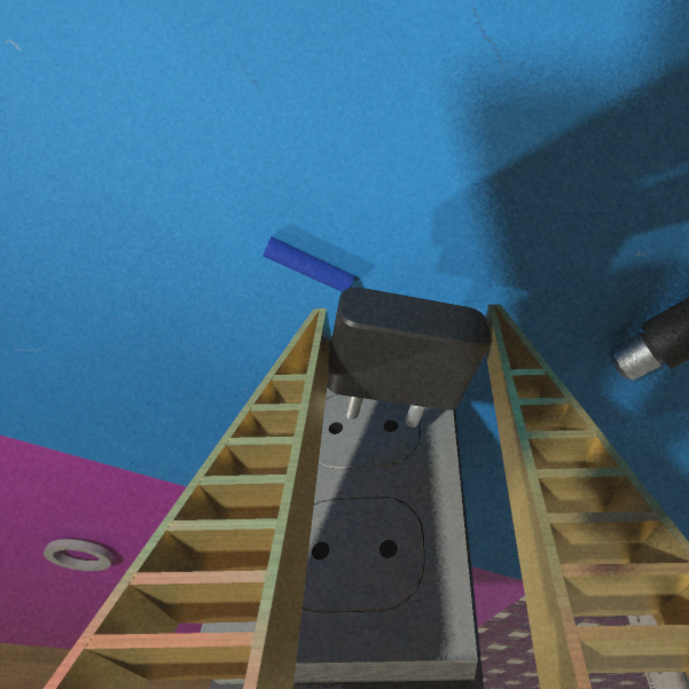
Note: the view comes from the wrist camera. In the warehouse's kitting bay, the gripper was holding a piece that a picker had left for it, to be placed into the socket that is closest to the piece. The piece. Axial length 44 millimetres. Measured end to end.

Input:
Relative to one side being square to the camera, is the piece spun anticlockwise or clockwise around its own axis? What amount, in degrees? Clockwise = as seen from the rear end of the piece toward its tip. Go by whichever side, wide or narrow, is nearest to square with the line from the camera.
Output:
Anticlockwise, 14°
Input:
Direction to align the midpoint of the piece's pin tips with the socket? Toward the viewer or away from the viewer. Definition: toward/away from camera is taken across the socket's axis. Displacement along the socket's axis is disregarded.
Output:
Away
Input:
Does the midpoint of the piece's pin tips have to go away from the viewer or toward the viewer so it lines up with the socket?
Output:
Away
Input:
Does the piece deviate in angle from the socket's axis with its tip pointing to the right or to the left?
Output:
Left
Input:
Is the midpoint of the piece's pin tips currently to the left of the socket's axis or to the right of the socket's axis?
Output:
Right
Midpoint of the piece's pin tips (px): (381, 418)
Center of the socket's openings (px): (363, 427)
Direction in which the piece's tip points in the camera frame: [-0.23, 0.71, 0.66]
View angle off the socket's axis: 37°
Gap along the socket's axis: 14 mm
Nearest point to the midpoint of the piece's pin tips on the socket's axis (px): (358, 401)
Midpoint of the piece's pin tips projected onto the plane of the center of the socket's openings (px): (385, 443)
